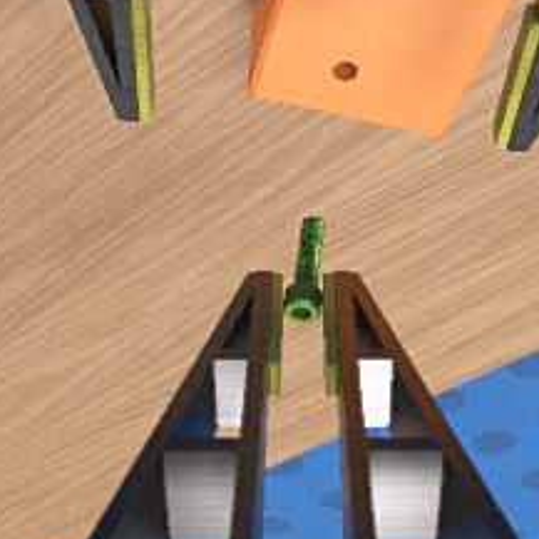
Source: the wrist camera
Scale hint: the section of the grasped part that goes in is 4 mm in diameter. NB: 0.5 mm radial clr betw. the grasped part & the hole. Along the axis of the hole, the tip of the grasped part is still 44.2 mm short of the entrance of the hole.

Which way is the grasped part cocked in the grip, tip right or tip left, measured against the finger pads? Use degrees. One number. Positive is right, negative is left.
6.0
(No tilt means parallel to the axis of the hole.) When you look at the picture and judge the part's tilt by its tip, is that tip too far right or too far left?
The tip is too far right.
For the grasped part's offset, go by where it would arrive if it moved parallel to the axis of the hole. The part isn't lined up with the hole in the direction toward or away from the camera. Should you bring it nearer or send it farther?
Farther
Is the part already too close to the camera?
Yes
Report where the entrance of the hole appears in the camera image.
(345, 71)
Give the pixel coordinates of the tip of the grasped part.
(313, 222)
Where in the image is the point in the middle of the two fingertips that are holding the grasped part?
(303, 287)
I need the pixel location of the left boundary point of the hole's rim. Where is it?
(332, 71)
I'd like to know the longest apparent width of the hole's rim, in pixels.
25 px
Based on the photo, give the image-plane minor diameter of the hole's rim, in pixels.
20 px
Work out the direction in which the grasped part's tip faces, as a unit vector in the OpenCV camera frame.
[0.11, -0.78, 0.62]
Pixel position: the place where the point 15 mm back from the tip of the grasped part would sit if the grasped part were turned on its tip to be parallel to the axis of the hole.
(314, 290)
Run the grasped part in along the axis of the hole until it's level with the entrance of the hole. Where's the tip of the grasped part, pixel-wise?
(312, 60)
